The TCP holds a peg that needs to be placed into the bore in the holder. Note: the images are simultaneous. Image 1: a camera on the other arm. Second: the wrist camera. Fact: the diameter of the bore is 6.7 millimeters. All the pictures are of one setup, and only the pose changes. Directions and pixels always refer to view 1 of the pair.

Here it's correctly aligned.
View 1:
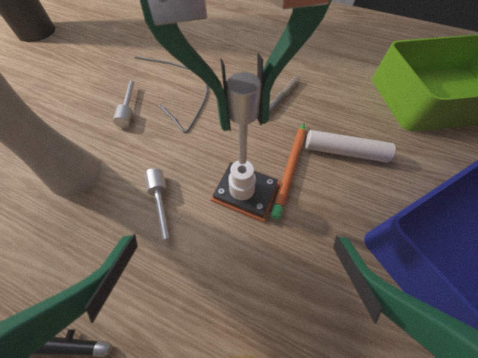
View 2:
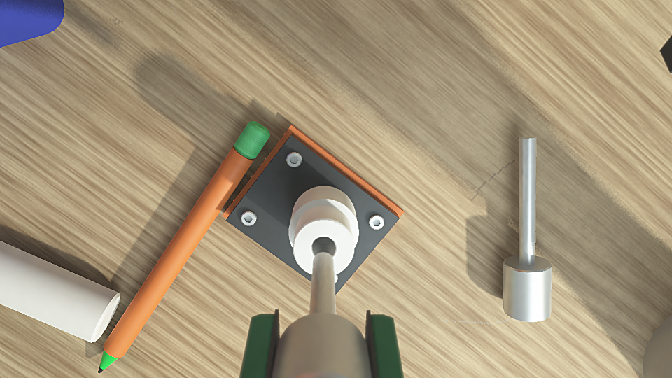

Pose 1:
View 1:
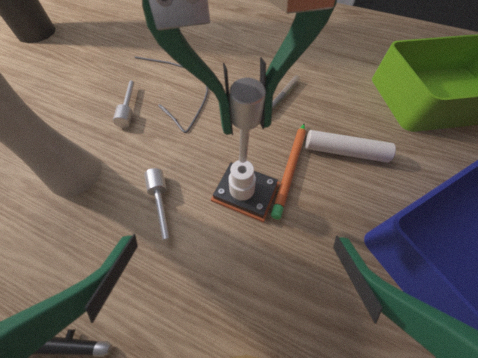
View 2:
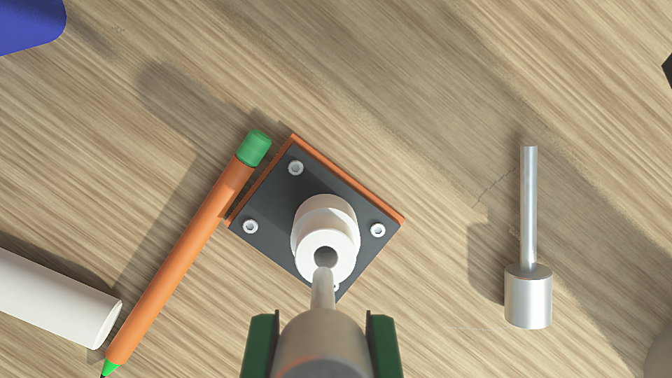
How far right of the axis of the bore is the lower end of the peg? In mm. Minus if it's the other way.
0.2
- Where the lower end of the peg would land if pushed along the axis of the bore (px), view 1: [242, 167]
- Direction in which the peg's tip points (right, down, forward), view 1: [-0.03, 0.40, 0.92]

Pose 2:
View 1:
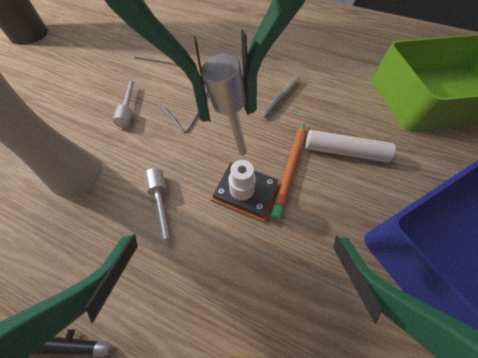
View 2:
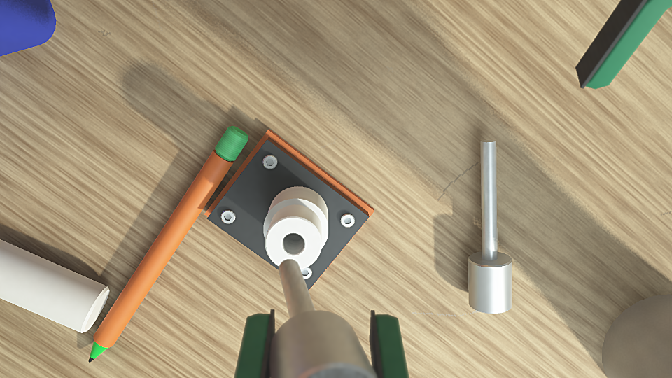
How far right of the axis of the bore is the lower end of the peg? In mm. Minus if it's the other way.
0.0
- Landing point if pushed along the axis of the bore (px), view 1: [242, 171]
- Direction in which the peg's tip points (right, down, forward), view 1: [0.15, 0.41, 0.90]

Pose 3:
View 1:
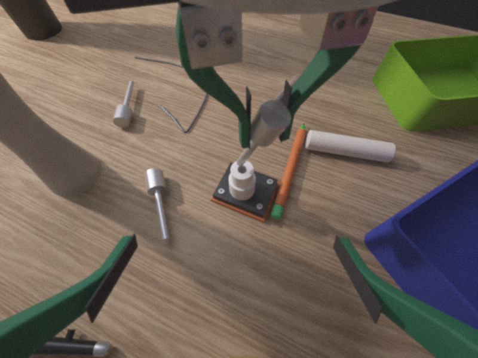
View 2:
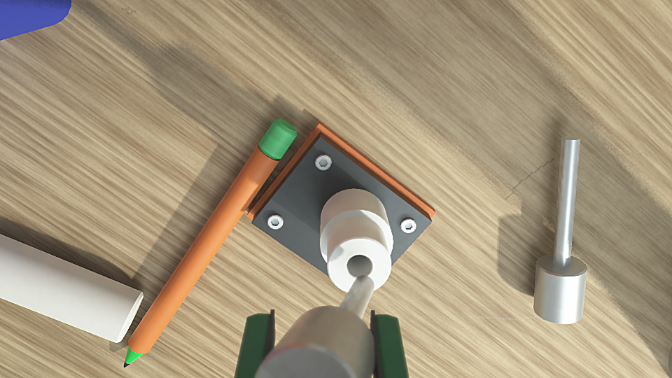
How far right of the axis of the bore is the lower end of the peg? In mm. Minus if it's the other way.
-1.5
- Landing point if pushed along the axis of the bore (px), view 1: [240, 166]
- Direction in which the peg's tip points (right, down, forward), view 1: [-0.26, 0.28, 0.92]

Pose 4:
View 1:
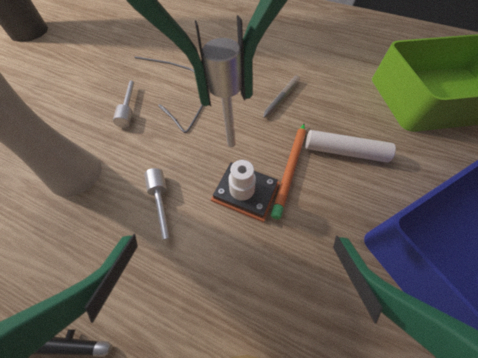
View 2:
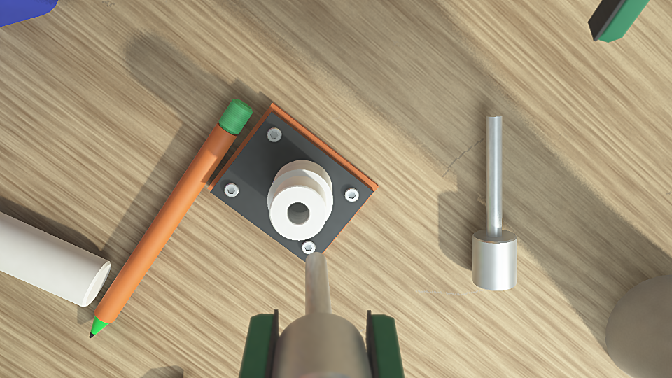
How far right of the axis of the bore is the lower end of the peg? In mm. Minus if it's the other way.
-7.0
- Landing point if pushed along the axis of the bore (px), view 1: [232, 164]
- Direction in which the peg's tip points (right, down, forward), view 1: [0.03, 0.48, 0.88]
